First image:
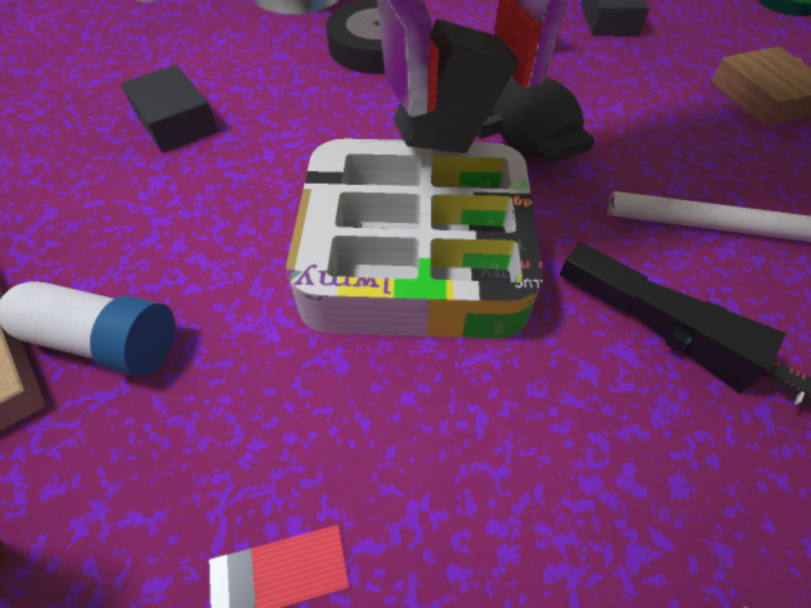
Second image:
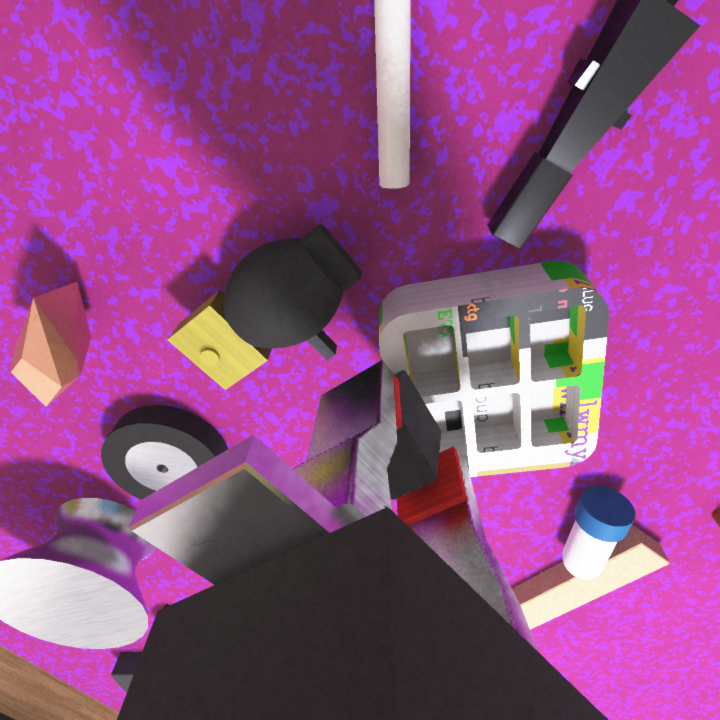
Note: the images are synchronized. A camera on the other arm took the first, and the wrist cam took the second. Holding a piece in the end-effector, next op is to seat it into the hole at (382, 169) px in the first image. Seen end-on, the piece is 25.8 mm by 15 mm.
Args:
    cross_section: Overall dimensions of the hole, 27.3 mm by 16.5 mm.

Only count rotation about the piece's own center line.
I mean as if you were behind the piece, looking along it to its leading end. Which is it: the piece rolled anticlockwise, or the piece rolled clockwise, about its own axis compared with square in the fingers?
clockwise

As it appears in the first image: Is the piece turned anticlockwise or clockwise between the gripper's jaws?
clockwise

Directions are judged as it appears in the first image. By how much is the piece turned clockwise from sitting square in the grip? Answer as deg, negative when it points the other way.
3

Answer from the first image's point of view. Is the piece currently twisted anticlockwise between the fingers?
no
